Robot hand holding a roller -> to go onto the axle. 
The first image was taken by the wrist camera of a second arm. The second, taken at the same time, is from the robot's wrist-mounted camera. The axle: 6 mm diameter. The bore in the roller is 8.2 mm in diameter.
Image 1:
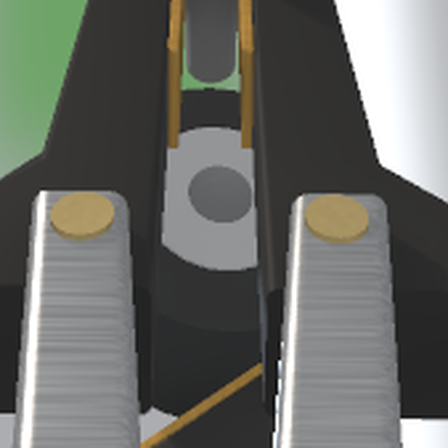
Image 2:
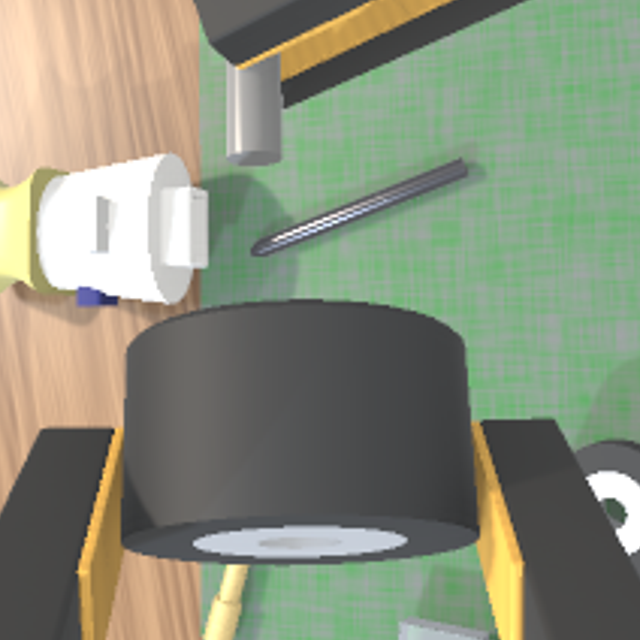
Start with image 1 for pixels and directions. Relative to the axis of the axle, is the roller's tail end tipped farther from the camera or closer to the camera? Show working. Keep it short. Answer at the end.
Leading end at [220, 193]
10 mm back along its center line: [211, 243]
If it were straight, that would be at [220, 241]
The difference has a component of 2.5 px closer to the camera
At about 7.18 px/mm, that's 2.5 / 7.18 = 0.3 mm
Its tail end leans asin(0.3 / 10) = 2° that way, so its leading end points farther from the camera
So: closer
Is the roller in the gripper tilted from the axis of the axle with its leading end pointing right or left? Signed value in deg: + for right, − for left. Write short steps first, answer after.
Leading end at [220, 193]
10 mm back along its center line: [211, 243]
If it were straight, that would be at [220, 241]
The difference has a component of 8.4 px left
At about 7.68 px/mm, that's 8.4 / 7.68 = 1.1 mm
Its tail end leans asin(1.1 / 10) = 6° that way, so its leading end points right
So: +6
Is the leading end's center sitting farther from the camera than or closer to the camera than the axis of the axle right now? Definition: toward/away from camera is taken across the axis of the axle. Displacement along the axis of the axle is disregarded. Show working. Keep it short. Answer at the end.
Image 1: leading end at [220, 193], axle at [210, 62]
Image 2: leading end at [295, 346], axle at [254, 158]
Let g be the gap along the axis, d the offset away from image 1's camera, and s the offset to the right in image 1
s ≈ 1.4 mm
In image 1 it looks 15.7 mm out along the axis: 0.64 g - 0.77 d + 0.01 s = 15.7
In image 2 it looks 19.3 mm out along the axis: 0.96 g + 0.1 d + 0.26 s = 19.3
Solving: g = 20.1 mm, d = -3.7 mm
So: closer
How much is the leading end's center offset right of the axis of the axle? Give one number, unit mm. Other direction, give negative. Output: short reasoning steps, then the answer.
Leading end at [220, 193], axle at [210, 62]
Gap along the axis ≈ 20.1 mm
Pushed straight on, it lands at [222, 87]
Its miss has a component of 12.0 px right
Scale that way ≈ 8.43 px/mm
Offset = 12.0 / 8.43 = 1.4 mm
So: +1.4
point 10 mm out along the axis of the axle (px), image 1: [210, 117]
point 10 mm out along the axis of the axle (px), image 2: [256, 250]
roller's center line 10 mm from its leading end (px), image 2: [297, 445]
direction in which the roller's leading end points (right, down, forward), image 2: [-0.01, -0.90, 0.43]
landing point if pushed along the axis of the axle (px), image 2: [290, 158]
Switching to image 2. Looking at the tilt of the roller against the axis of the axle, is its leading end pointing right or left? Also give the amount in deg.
0 degrees
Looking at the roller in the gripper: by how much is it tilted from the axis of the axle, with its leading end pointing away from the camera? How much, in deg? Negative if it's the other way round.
+7
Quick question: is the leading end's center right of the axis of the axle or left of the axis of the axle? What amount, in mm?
3.8 mm right
